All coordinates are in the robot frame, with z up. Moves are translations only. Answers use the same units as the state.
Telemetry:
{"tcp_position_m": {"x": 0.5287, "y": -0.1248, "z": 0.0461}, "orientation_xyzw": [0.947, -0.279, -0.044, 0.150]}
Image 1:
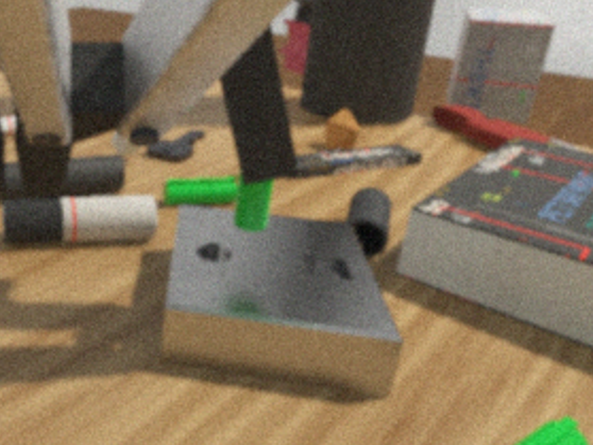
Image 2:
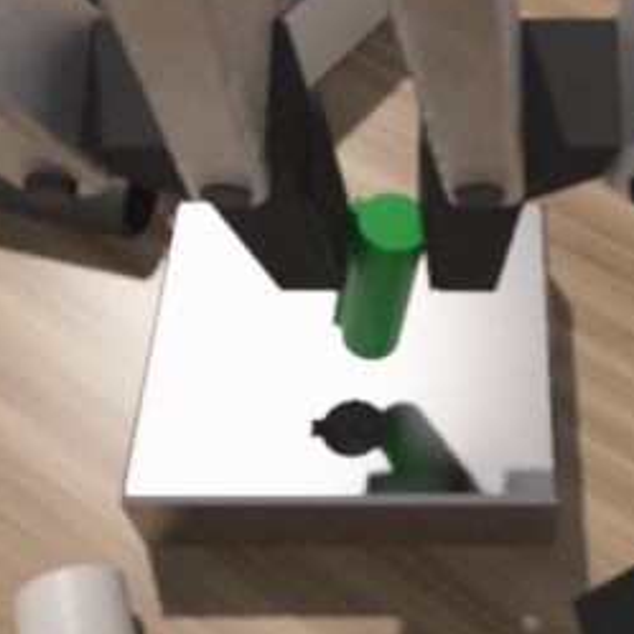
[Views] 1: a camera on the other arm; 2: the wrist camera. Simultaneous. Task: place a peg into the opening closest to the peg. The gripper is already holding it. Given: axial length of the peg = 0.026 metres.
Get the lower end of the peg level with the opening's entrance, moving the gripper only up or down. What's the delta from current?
{"x": 0.0000, "y": 0.0000, "z": -0.0116}
